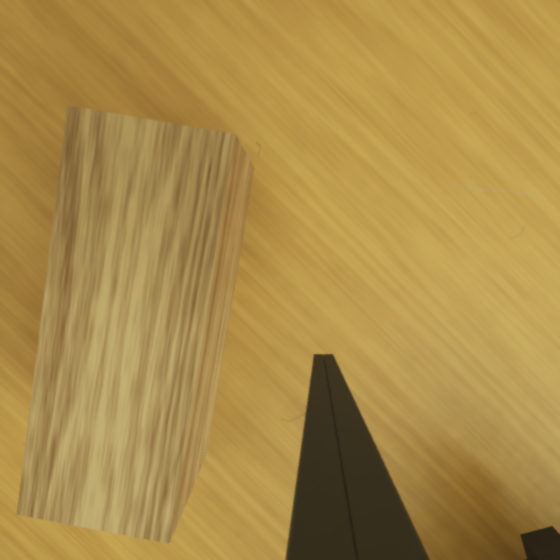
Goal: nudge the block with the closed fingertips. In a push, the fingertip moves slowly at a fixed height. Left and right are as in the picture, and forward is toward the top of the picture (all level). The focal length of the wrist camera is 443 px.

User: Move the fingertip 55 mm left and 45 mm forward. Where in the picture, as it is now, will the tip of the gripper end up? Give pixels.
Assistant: (132, 216)

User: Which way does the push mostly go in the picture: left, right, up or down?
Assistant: left

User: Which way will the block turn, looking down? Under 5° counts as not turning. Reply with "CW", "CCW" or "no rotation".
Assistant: CCW
